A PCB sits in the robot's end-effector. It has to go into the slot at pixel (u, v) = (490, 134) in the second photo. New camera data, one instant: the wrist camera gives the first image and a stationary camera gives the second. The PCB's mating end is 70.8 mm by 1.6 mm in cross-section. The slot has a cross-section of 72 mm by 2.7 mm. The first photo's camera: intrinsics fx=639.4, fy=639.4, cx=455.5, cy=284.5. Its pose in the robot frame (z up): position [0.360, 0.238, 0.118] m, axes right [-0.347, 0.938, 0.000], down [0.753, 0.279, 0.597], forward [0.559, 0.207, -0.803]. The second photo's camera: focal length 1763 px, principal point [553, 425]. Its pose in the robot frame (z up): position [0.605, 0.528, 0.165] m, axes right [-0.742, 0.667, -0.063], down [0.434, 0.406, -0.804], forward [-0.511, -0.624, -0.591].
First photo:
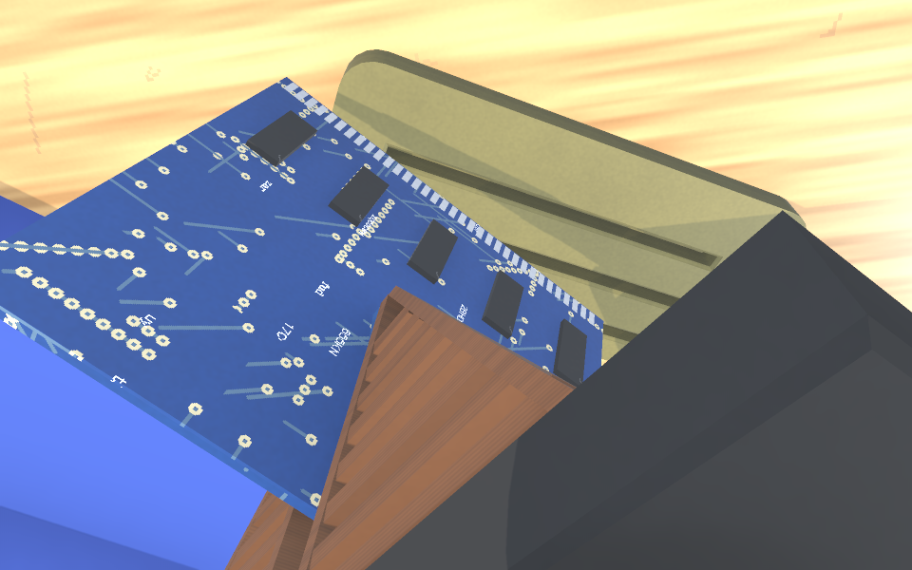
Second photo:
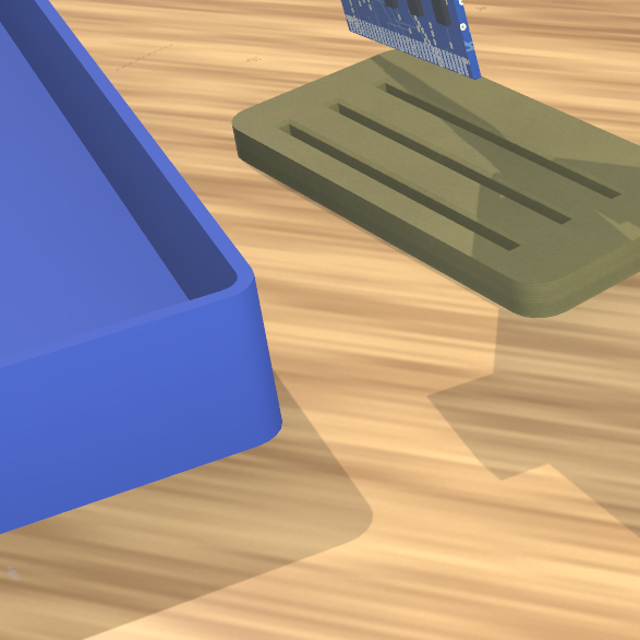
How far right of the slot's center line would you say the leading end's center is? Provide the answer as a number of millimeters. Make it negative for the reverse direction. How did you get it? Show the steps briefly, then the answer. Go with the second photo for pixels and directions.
Leading end at [410, 52], slot at [490, 134]
Gap along the axis ≈ 10.8 mm
Pushed straight in, it lands at [416, 102]
Its miss has a component of 70.8 px left
Scale that way ≈ 5.0 px/mm
Offset = 70.8 / 5.0 = 14.2 mm
=> -14.2
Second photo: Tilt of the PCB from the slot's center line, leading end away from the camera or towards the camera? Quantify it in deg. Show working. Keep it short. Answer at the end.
Leading end at [410, 52]
10 mm back along its center line: [397, 4]
If it were straight, that would be at [404, 5]
The difference has a component of 3.6 px away from the camera
At about 1.99 px/mm, that's 3.6 / 1.99 = 1.8 mm
Its rear end leans asin(1.8 / 10) = 10° that way, so its leading end points towards the camera
=> 10 degrees towards
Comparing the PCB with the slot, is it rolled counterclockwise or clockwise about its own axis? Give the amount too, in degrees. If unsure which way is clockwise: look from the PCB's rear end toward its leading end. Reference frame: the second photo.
15 degrees clockwise
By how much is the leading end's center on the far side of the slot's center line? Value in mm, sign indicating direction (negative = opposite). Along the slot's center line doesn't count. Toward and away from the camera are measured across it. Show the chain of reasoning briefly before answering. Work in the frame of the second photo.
The second photo: leading end at [410, 52], slot at [490, 134]
The first photo: leading end at [450, 207], slot at [559, 211]
Let g be the gap along the axis, d the offset away from the second photo's camera, and s the offset to the right in the second photo
s ≈ -14.2 mm
In the second photo it looks 17.5 mm out along the axis: 0.89 g + 0.45 d + 0.01 s = 17.5
In the first photo it looks -5.8 mm out along the axis: 0.52 g - 0.82 d - 0.22 s = -5.8
Solving: g = 10.8 mm, d = 17.8 mm
=> 17.8
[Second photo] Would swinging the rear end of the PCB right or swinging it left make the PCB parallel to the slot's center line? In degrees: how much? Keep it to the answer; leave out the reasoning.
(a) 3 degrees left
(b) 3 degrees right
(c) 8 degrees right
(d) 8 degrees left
c
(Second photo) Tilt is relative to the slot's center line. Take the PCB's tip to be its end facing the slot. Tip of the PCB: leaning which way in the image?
Right
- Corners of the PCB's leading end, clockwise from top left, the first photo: [294, 81], [597, 316], [591, 321], [290, 89]
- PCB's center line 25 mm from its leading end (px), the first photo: [411, 280]
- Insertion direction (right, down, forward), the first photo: [0.00, -0.60, 0.80]
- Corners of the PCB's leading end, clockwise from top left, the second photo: [351, 32], [358, 30], [478, 76], [470, 79]
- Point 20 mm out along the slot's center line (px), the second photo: [481, 39]
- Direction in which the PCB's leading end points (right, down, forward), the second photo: [0.22, 0.87, 0.43]
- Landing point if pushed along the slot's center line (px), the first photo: [451, 179]
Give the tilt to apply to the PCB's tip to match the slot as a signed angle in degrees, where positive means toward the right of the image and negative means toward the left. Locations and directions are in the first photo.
-12°
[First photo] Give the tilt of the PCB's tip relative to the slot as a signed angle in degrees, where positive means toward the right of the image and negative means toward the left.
+12°
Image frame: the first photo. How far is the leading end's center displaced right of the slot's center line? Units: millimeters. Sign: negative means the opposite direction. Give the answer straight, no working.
-20.1
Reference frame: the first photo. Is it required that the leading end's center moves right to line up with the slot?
Yes
